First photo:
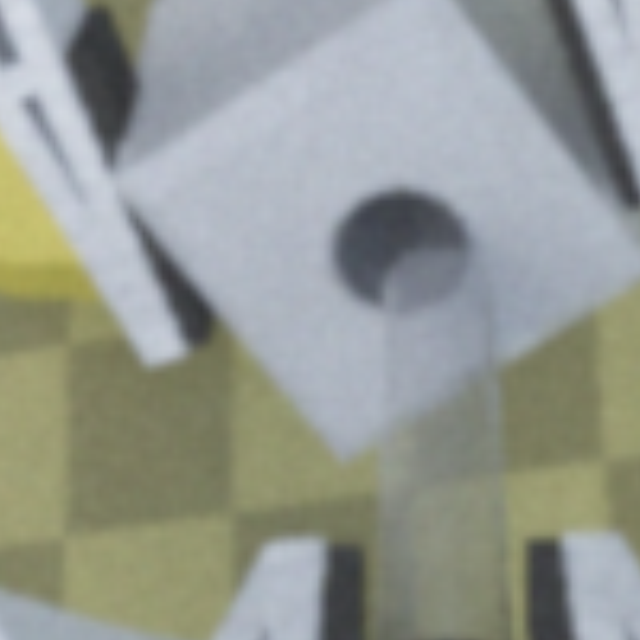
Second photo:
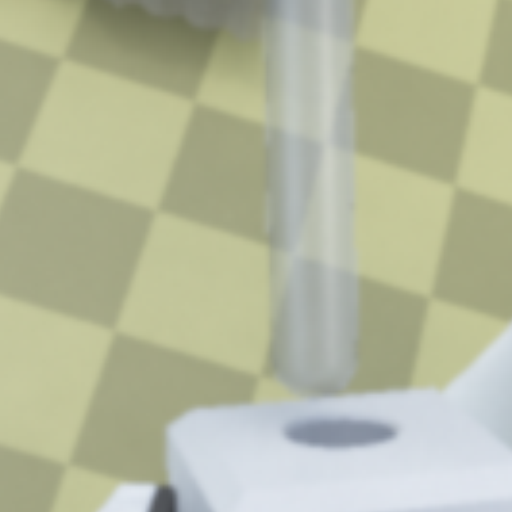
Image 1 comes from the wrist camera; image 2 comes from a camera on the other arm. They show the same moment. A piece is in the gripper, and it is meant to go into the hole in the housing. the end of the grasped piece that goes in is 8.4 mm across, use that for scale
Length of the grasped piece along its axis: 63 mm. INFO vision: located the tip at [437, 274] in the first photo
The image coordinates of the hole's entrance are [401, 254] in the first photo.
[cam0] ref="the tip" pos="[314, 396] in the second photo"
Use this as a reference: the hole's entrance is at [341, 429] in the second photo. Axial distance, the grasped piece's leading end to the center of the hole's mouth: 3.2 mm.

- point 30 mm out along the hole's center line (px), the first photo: [401, 451]
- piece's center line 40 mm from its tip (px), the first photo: [444, 564]
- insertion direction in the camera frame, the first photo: [-0.01, -0.39, 0.92]
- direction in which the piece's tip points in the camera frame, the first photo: [-0.01, -0.40, 0.92]
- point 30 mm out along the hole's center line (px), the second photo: [335, 129]
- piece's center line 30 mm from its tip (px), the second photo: [309, 95]
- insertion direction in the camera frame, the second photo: [0.02, 0.99, 0.17]
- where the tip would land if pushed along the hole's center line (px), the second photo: [315, 427]
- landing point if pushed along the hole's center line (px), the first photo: [436, 256]
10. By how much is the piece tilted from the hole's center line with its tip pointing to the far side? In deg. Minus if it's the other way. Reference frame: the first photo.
-1
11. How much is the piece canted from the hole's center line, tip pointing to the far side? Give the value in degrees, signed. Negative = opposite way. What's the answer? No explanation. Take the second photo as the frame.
-1
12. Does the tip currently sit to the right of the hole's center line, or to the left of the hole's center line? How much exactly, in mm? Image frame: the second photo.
left, 2.6 mm
